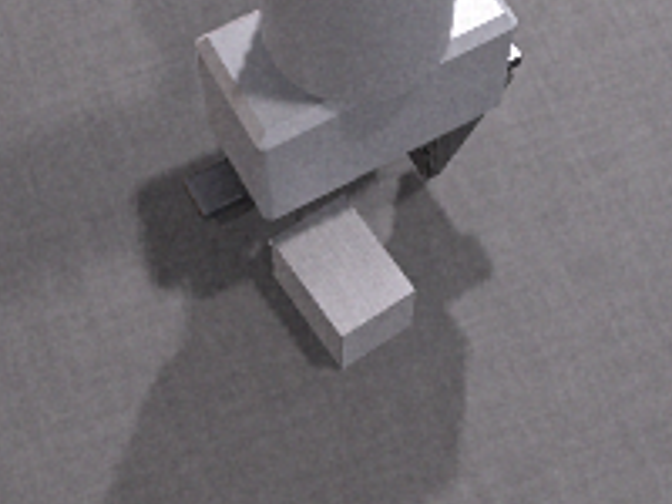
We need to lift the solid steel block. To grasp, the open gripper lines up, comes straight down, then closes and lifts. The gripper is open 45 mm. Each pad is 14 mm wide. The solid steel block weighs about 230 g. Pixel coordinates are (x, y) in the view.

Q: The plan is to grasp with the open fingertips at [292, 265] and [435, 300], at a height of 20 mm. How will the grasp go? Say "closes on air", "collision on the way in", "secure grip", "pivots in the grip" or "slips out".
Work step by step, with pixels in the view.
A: Way in: a finger hits the solid steel block at [287, 263].
Answer: collision on the way in
